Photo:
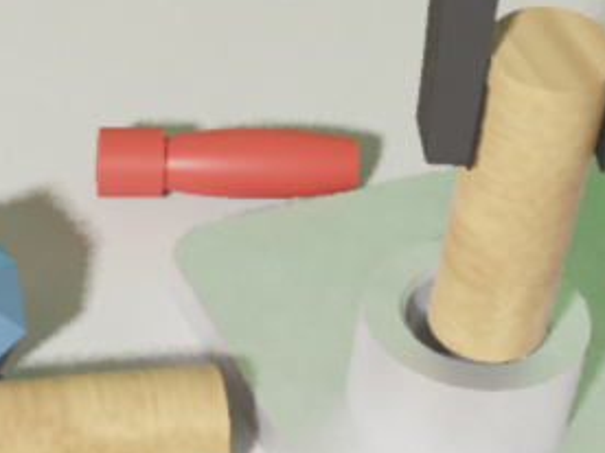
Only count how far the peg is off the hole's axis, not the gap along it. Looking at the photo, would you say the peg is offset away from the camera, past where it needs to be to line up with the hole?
No
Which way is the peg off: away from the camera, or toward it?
toward
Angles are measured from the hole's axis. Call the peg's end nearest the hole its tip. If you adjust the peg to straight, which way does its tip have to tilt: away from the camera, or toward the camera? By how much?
Toward the camera, 4 degrees
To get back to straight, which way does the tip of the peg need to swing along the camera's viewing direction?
Toward the camera
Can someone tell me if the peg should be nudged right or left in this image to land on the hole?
It should be nudged left.
